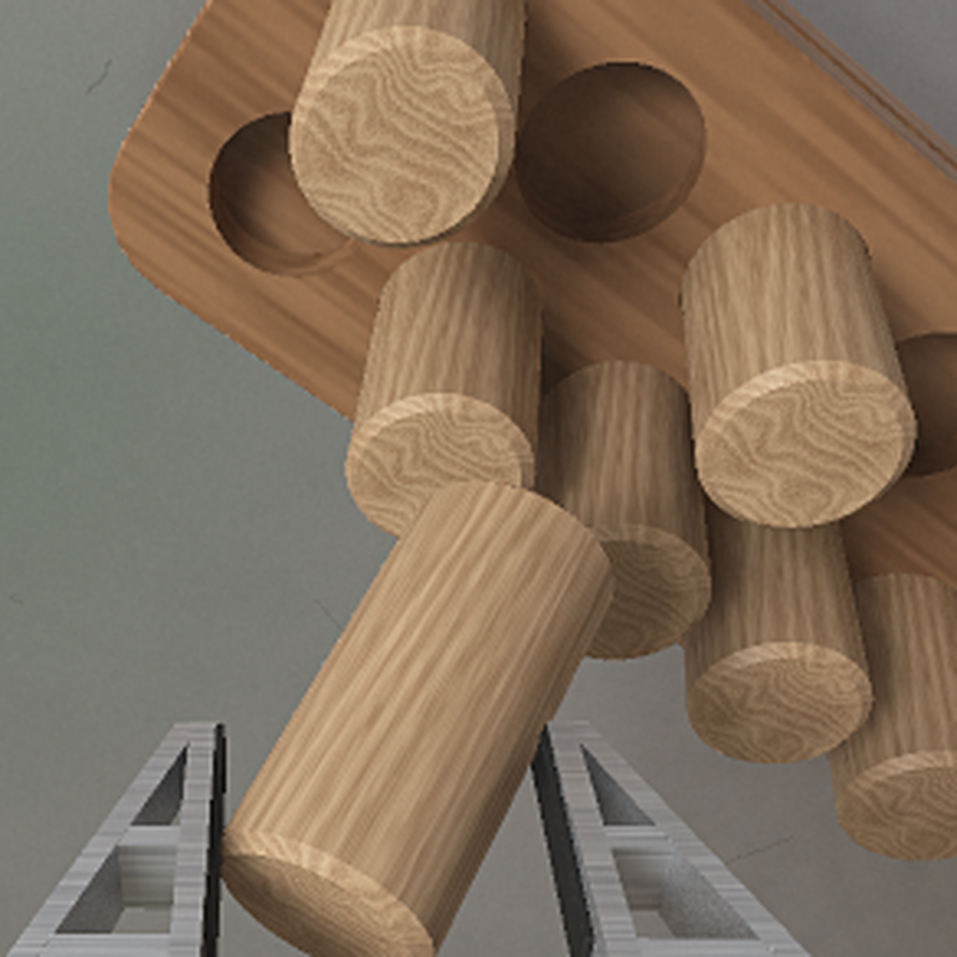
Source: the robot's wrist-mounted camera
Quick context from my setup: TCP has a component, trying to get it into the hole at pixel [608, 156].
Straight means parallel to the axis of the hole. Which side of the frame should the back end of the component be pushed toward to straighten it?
Right
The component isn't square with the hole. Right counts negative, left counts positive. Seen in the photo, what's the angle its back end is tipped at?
20°
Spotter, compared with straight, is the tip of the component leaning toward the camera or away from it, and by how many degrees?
Toward the camera, 10°
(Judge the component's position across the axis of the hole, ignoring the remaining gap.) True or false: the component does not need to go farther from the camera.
True
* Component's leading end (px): (515, 550)
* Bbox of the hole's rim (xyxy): [515, 61, 706, 243]
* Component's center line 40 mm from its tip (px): (357, 838)
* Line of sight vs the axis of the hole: 24 deg
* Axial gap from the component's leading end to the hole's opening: 59 mm
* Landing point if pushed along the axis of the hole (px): (531, 285)
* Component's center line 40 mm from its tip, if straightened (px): (499, 824)
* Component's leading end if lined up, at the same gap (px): (614, 411)
